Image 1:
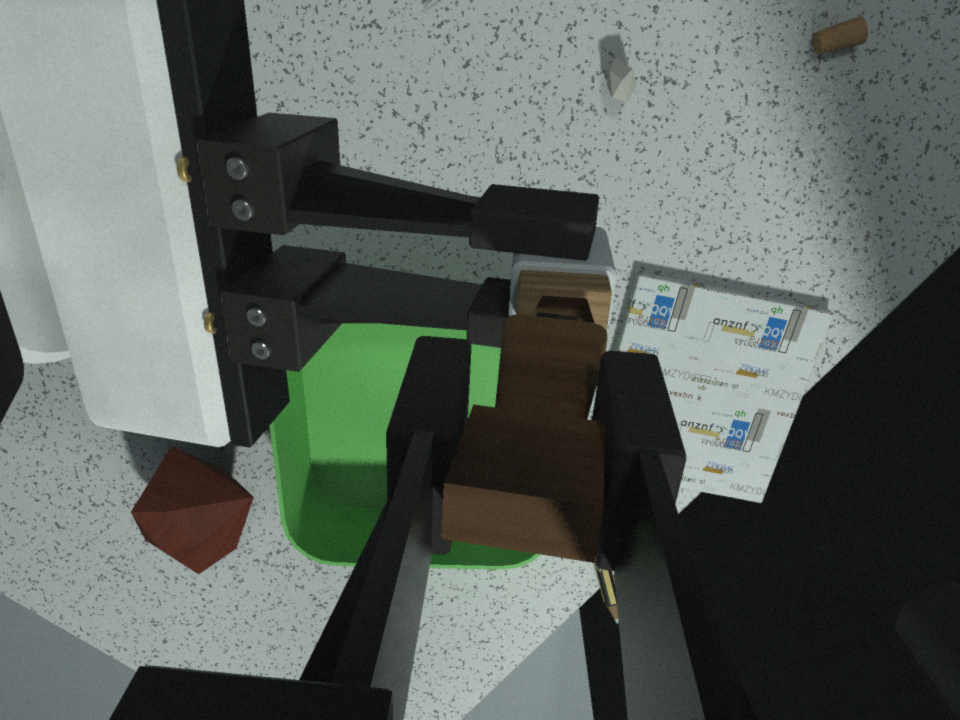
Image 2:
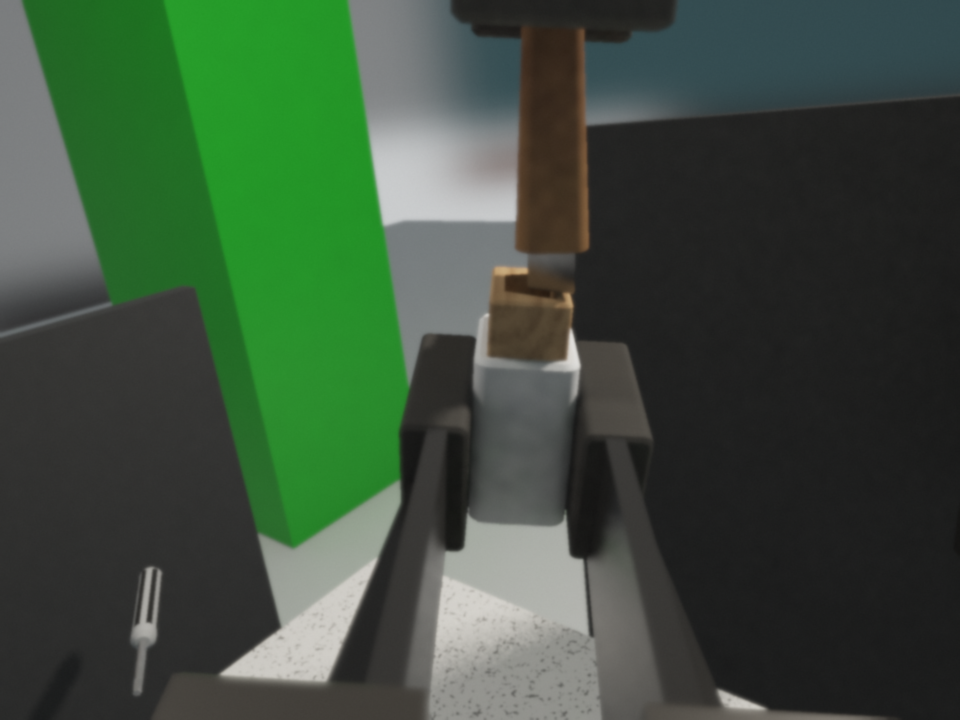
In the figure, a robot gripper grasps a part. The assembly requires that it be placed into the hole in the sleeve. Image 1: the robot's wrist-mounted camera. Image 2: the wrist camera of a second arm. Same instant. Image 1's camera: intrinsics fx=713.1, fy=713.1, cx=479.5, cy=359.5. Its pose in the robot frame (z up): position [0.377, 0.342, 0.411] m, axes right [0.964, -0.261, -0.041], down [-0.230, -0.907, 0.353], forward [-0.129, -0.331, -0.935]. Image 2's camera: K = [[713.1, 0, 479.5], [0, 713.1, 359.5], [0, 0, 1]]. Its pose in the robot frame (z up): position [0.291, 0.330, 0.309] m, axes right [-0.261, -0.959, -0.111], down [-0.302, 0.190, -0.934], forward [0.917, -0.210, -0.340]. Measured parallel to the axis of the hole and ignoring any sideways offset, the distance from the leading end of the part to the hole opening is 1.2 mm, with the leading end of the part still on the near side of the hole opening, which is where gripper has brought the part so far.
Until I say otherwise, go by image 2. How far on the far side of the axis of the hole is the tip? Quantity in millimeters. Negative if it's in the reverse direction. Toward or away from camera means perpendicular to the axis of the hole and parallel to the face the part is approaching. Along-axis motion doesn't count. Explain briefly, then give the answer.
Image 2: tip at (549,277), hole at (529,283)
Image 1: tip at (556,327), hole at (562,313)
Let g be the gap along the axis, d the offset away from image 2's camera, and s the offset to the right in image 2
s ≈ 2.5 mm
In image 2 it looks 0.9 mm out along the axis: 0.96 g + 0.27 d = 0.9
In image 1 it looks -1.3 mm across the axis (right is positive): 0.98 d - 0.2 s = -1.3
Solving: g = 1.2 mm, d = -0.8 mm
Answer: -0.8
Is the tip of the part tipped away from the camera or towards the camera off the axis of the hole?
Away
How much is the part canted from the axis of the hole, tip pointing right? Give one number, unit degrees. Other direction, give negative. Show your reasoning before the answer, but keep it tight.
Tip at (549,277)
20 mm back along its center line: (550,114)
If it were straight, that would be at (562,112)
The difference has a component of 11.9 px left
At about 8.63 px/mm, that's 11.9 / 8.63 = 1.4 mm
Its rear end leans asin(1.4 / 20) = 4° that way, so its tip points right
Answer: +4
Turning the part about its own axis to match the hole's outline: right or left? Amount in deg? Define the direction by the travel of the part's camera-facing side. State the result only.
1° right
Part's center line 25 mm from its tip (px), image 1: (544,389)
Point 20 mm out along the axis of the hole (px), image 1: (566,368)
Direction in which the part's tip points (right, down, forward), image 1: [0.17, -0.41, 0.89]
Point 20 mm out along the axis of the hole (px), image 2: (540,121)
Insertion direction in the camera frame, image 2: [-0.04, 0.93, 0.37]
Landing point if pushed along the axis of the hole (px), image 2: (548,286)
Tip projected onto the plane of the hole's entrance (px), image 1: (556,324)
